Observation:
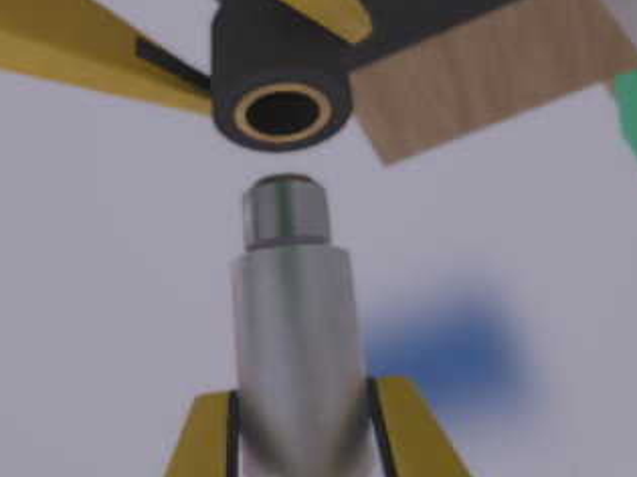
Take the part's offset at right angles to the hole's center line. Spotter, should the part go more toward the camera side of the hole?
No
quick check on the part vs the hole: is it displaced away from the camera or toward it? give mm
toward the camera, 8.6 mm
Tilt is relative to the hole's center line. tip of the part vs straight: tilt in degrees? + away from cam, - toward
-13°
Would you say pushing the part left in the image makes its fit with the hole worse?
Yes
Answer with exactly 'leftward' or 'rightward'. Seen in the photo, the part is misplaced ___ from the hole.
leftward
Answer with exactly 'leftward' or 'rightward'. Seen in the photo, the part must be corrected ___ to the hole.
rightward
